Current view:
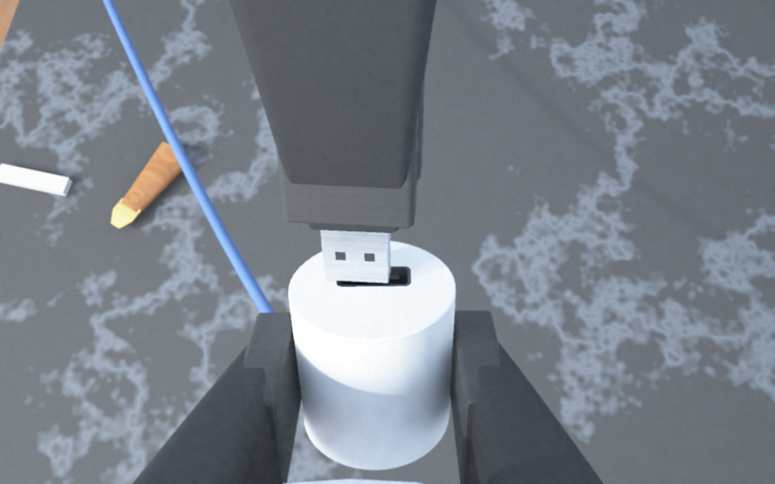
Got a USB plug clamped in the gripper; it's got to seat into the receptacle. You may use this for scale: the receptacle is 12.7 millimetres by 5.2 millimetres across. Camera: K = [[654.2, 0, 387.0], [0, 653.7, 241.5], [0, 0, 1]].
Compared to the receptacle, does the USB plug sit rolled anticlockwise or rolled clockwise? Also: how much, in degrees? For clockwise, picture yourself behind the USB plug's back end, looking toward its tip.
6 degrees clockwise
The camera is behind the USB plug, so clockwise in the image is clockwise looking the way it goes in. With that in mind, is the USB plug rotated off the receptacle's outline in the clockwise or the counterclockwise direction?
It's rotated off in the clockwise direction.
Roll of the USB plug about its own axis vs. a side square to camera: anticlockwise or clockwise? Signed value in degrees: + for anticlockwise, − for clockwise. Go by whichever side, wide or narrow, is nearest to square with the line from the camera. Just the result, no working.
-10
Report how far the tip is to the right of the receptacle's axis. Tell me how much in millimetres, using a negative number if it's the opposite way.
-3.0
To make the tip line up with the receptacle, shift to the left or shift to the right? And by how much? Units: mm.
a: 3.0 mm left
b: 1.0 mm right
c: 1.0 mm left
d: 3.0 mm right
d
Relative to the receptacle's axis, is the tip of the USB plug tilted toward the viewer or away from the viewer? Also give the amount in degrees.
0 degrees
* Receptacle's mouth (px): (373, 276)
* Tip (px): (358, 275)
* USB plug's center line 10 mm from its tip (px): (355, 229)
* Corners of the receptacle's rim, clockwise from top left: (341, 268), (407, 268), (407, 284), (339, 285)
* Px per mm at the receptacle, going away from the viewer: 3.1
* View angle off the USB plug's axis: 54 degrees
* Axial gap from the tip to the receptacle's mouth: 0.6 mm
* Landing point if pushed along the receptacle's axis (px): (358, 277)
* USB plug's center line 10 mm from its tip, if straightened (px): (355, 229)
